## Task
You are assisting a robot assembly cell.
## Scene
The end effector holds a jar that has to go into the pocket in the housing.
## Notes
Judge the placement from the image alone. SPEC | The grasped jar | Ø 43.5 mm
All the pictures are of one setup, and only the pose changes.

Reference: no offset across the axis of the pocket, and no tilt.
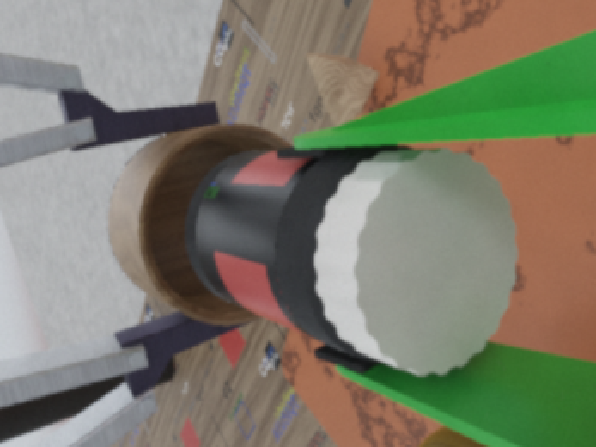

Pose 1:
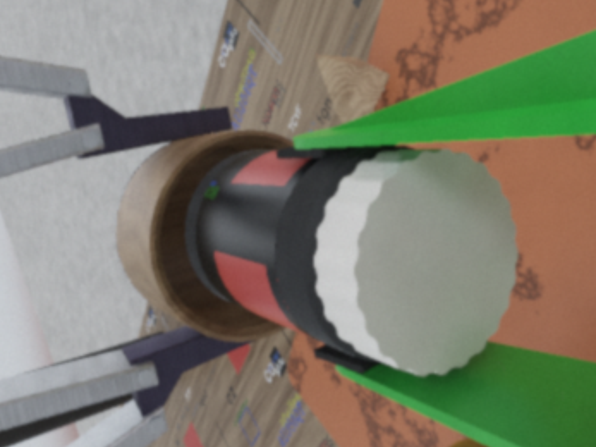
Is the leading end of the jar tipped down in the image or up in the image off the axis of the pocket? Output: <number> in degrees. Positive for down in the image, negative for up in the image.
0
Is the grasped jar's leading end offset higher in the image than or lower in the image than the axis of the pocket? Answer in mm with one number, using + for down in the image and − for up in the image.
-2.5
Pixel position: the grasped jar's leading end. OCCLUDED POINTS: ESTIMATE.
(255, 226)

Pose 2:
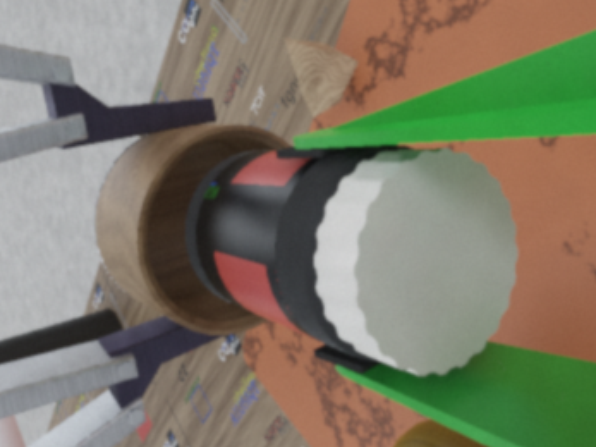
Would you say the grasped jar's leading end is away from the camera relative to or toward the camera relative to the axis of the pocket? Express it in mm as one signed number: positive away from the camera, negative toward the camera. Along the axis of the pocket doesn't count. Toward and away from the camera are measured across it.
+2.8
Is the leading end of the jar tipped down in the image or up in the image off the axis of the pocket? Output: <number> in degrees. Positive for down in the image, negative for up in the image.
+1
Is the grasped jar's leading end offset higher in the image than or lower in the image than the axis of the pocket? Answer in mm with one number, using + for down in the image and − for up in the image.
-2.0
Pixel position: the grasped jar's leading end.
(255, 227)

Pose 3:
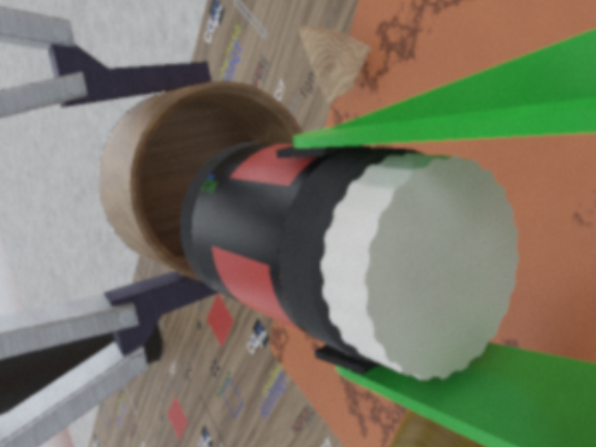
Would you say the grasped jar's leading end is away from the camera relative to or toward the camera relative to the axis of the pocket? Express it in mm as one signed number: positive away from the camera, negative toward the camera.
+1.6
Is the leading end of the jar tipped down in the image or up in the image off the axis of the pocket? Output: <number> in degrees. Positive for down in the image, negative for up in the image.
-1
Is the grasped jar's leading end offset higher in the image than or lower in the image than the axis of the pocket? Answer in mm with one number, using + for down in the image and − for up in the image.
+9.7
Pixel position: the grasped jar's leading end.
(250, 219)

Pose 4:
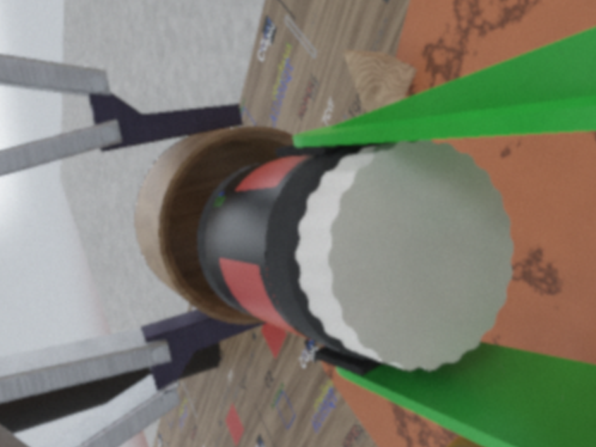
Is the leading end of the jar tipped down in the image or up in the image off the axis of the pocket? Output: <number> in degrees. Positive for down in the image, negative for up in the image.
+5
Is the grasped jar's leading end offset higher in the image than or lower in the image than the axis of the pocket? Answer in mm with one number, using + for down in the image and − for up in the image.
+2.8
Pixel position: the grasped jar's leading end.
(269, 238)

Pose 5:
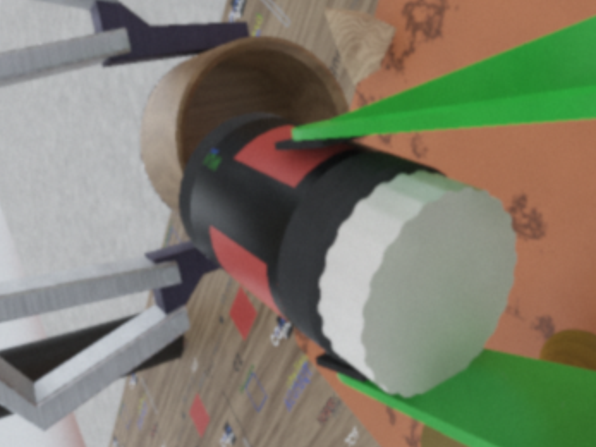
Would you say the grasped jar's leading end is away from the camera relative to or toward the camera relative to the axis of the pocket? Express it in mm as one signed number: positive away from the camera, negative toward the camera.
-11.0
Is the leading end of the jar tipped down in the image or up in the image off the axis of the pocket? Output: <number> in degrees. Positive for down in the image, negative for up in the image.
-14
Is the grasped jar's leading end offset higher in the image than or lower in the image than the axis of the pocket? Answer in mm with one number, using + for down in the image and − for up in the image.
+14.5
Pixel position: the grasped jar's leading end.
(249, 188)

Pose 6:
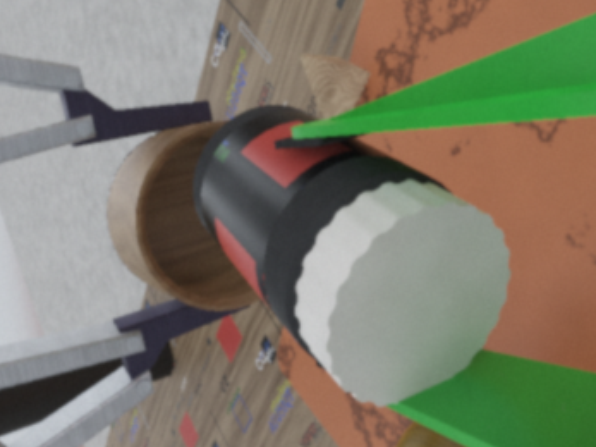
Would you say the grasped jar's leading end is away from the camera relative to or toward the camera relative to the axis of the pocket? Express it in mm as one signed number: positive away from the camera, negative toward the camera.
-1.8
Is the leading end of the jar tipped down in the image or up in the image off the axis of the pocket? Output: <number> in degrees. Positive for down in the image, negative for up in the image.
-18
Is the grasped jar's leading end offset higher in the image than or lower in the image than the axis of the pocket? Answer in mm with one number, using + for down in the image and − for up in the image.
-12.1
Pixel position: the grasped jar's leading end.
(266, 178)

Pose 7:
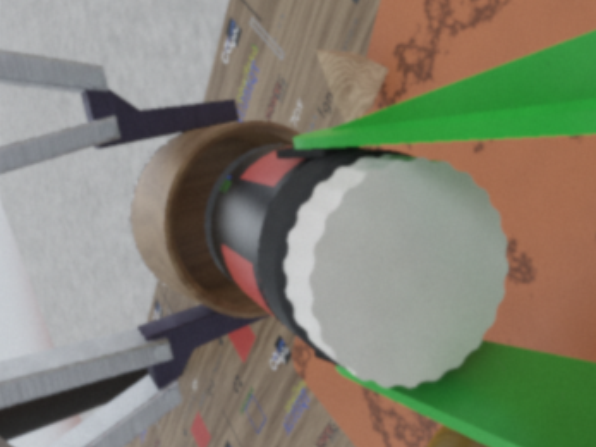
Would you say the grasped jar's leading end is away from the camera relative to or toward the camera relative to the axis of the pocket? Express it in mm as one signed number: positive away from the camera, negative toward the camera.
-0.4
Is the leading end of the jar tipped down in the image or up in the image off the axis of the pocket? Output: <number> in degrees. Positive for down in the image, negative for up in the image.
-5
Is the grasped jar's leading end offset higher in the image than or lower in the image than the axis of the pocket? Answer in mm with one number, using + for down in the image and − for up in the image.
-0.8
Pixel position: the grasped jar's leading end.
(277, 218)
